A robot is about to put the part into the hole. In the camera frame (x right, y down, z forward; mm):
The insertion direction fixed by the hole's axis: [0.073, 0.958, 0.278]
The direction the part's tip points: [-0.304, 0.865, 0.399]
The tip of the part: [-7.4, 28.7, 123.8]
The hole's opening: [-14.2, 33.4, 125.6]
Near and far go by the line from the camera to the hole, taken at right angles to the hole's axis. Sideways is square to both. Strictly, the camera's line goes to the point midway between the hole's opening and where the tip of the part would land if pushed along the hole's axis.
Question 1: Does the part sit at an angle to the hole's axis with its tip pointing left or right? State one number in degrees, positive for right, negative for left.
-20
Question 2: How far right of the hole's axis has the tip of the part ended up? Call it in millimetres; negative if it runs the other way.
7
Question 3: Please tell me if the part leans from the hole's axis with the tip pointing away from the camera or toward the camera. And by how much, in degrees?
away, 12°
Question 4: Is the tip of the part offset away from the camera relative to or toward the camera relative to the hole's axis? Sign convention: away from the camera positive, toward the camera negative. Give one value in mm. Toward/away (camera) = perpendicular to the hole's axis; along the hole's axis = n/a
-1
